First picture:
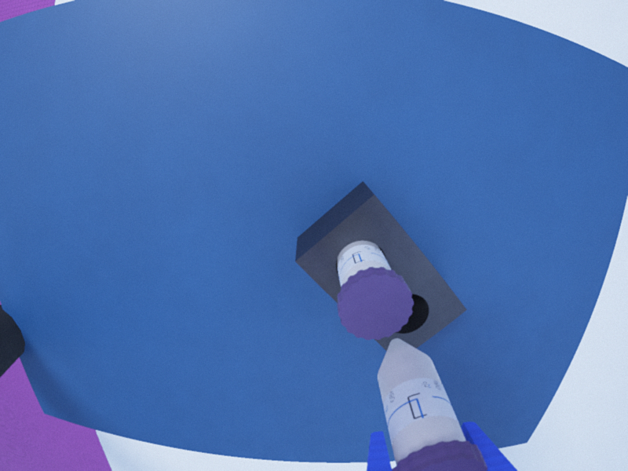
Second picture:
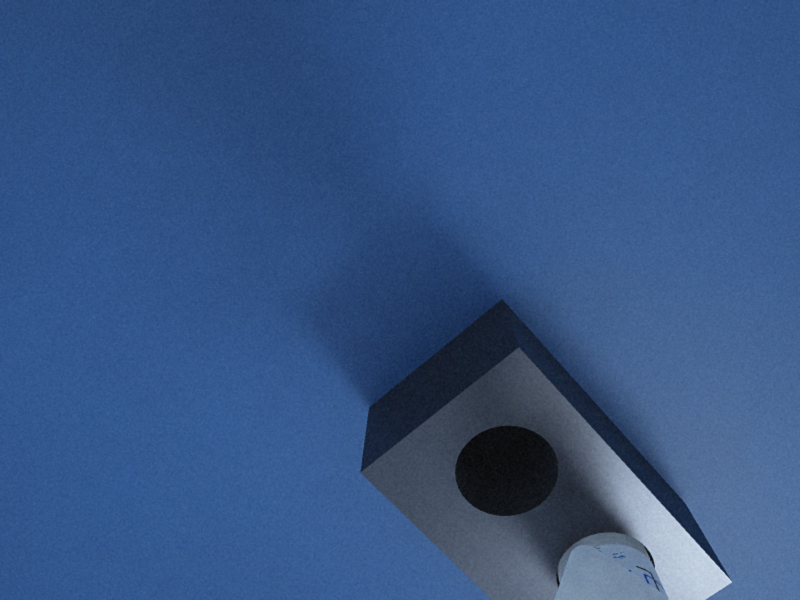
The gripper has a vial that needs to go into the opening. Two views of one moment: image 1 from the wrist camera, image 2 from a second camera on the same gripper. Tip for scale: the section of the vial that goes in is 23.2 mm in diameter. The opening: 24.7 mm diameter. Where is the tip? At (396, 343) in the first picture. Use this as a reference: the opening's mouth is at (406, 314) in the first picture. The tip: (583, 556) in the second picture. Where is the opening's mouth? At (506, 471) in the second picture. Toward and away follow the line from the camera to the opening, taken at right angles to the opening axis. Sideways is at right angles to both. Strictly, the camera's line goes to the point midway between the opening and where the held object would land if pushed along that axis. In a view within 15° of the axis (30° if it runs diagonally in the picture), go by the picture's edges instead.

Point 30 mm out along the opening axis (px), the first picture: (422, 347)
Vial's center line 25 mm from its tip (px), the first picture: (408, 379)
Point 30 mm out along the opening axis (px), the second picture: (523, 550)
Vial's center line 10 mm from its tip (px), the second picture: (595, 590)
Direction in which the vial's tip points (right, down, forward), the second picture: [0.00, -0.32, 0.95]
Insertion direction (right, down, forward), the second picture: [0.02, -0.32, 0.95]
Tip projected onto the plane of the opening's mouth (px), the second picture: (558, 480)
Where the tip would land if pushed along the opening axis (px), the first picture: (384, 311)
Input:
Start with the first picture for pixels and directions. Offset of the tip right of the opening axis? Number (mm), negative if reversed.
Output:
-10.3
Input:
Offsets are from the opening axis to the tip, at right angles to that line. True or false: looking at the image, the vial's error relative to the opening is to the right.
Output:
False
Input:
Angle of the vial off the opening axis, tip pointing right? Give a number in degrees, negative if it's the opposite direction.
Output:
1
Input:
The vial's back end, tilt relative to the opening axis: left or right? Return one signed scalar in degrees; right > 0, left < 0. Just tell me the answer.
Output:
-1
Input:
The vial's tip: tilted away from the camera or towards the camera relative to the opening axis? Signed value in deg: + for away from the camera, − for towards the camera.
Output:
0
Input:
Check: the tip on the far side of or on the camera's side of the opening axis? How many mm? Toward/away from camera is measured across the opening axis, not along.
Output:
7.4 mm to the camera's side
